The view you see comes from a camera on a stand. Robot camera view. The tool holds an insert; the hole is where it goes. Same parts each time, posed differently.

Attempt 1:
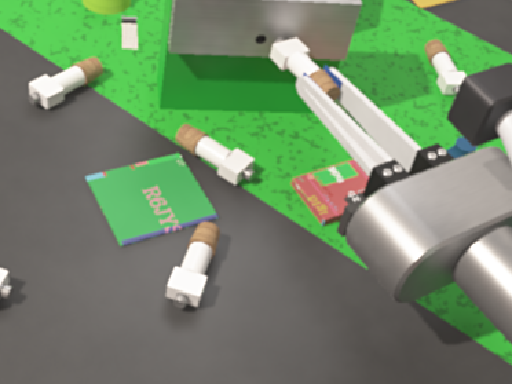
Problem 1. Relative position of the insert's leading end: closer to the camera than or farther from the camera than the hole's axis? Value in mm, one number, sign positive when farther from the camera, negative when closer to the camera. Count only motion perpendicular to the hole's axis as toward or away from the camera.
4.7
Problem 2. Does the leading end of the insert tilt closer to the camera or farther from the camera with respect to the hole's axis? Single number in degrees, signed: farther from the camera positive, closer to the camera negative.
-9

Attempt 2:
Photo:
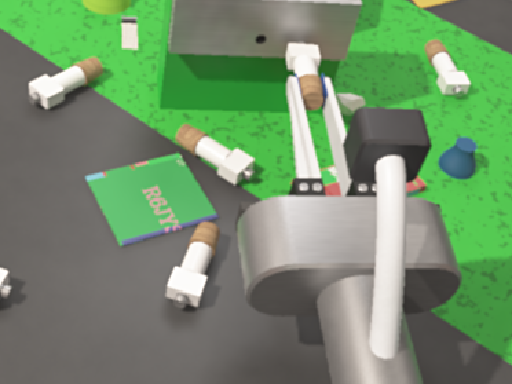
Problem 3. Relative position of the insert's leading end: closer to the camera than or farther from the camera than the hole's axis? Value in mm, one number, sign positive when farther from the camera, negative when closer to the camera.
12.5
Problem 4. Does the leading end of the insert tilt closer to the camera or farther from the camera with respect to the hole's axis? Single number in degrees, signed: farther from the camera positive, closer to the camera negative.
3

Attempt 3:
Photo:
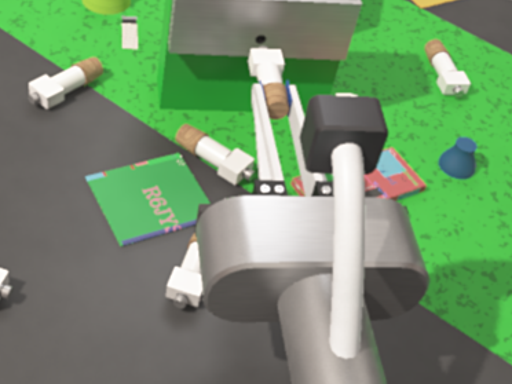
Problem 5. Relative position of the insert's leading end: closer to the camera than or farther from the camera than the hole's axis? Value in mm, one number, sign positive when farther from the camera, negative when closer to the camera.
0.0
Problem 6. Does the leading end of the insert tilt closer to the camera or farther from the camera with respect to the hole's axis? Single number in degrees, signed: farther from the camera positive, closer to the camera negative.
0

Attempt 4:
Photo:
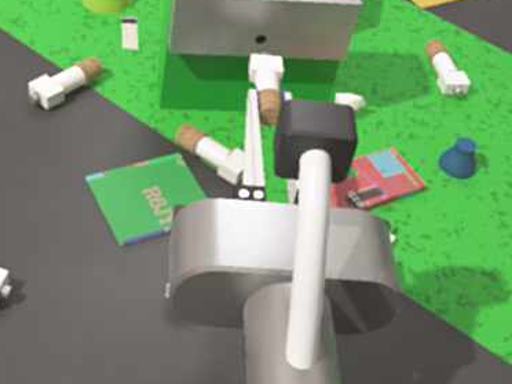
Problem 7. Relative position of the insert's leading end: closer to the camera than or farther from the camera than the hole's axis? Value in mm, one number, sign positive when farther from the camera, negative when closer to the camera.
0.0
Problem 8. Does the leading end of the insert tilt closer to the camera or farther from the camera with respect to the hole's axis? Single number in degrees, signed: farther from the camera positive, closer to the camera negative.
2
